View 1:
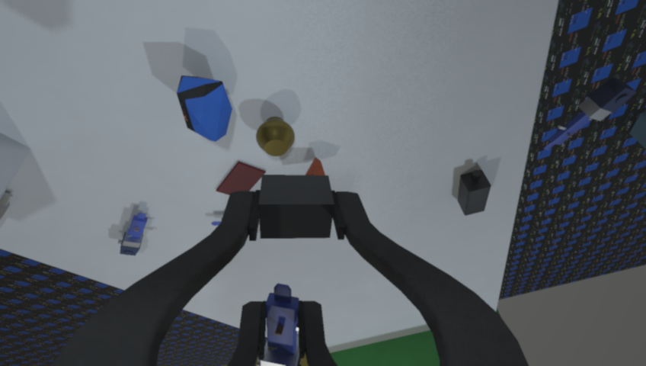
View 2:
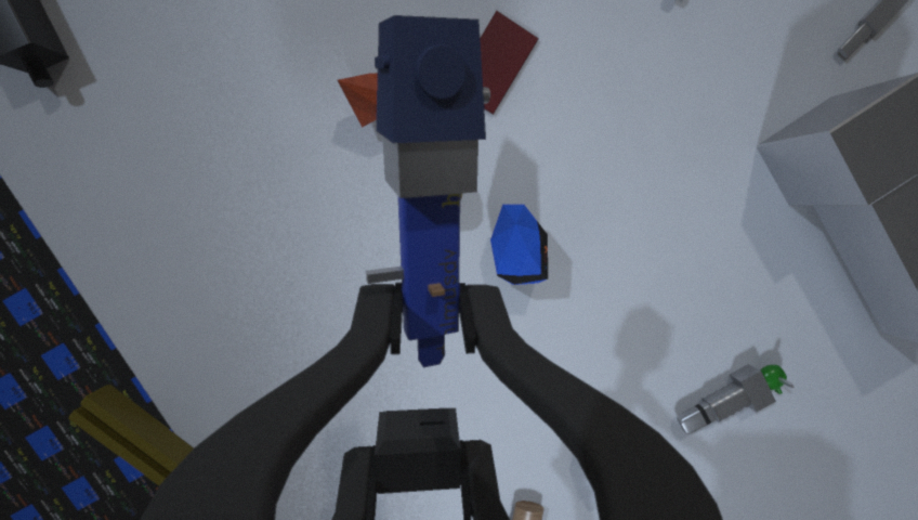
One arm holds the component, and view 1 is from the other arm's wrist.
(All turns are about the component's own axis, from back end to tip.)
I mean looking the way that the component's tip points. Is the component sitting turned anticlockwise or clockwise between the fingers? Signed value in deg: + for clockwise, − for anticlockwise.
-14

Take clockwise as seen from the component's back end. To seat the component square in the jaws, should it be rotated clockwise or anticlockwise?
Clockwise

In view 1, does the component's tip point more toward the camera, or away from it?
Toward

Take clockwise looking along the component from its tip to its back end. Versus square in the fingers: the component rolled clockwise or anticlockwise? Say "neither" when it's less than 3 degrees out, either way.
Clockwise
